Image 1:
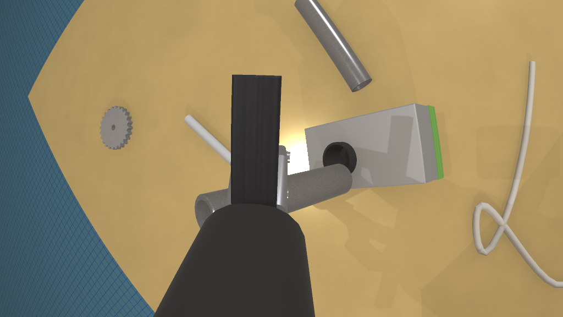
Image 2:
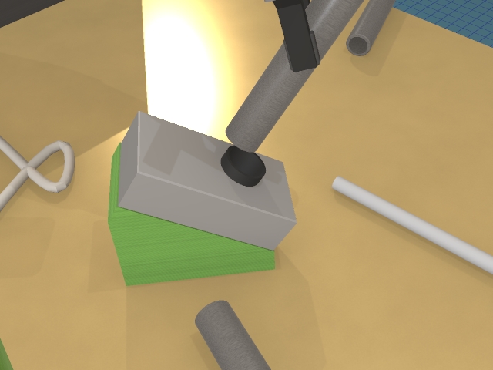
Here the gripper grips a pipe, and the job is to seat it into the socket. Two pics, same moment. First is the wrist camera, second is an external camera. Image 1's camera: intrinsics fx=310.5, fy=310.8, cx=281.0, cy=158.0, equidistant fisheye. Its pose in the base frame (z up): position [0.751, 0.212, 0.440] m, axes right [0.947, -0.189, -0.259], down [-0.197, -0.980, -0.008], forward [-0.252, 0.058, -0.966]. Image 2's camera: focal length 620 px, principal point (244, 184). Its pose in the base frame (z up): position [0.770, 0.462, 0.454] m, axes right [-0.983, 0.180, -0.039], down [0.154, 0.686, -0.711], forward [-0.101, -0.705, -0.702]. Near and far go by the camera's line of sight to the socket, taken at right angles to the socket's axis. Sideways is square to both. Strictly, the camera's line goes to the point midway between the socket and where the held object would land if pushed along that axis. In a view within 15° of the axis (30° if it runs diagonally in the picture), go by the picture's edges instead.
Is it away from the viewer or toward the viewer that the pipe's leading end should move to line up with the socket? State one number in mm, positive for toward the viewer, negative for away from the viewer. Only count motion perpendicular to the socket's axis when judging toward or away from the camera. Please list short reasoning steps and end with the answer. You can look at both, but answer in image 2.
Image 2: tip at (241, 139), socket at (246, 161)
Image 1: tip at (339, 179), socket at (336, 160)
Let g be the gap along the axis, d the offset away from image 2's camera, and s the offset to the right in image 2
s ≈ -9.2 mm
In image 2 it looks 8.4 mm out along the axis: 0.84 g + 0.54 d + 0.01 s = 8.4
In image 1 it looks 12.9 mm across the axis (down is positive): 0.89 d - 0.45 s = 12.9
Solving: g = 3.8 mm, d = 9.8 mm
So: 9.8

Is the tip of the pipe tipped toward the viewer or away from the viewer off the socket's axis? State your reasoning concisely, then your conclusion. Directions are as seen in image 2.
If it were straight, the pipe would be seen about 58° from end-on
It's seen about 63° from end-on
Its back end leans 63 - 58 = 5° away from the viewer, so its tip points toward the viewer
So: toward

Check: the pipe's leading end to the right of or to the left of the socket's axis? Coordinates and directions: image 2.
left
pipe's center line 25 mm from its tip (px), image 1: (315, 186)
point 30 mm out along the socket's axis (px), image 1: (307, 163)
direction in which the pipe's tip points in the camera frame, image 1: [0.74, -0.13, 0.66]
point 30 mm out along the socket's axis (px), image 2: (274, 121)
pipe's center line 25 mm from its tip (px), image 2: (265, 104)
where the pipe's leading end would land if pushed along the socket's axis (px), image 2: (238, 143)
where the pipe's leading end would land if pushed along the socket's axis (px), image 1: (342, 178)

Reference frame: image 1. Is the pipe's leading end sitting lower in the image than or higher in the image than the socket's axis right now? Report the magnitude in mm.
13.1 mm lower

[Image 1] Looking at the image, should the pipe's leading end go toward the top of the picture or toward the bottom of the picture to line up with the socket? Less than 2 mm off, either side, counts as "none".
up
